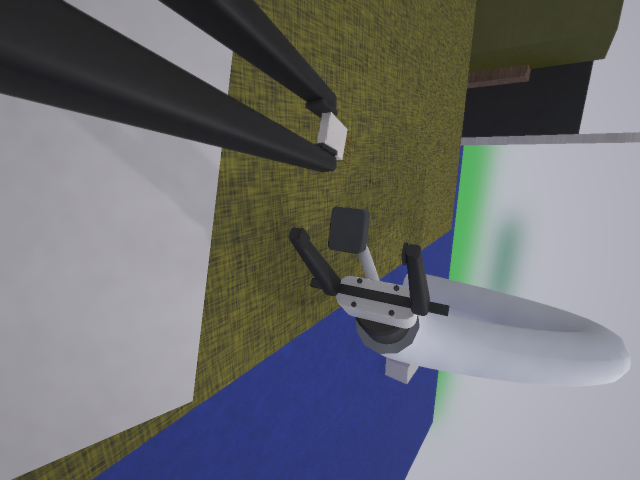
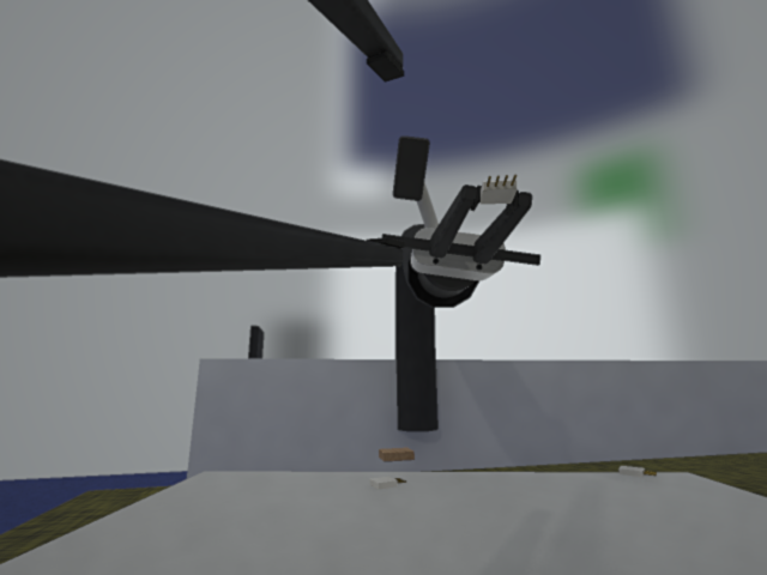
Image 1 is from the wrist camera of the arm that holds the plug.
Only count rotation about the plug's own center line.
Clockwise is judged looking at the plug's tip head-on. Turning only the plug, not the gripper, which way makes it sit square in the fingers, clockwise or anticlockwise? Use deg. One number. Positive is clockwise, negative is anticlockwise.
7
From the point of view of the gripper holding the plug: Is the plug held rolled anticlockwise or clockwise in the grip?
Clockwise
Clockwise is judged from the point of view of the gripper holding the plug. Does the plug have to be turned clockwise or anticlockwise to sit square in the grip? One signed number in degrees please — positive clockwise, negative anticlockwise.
-7
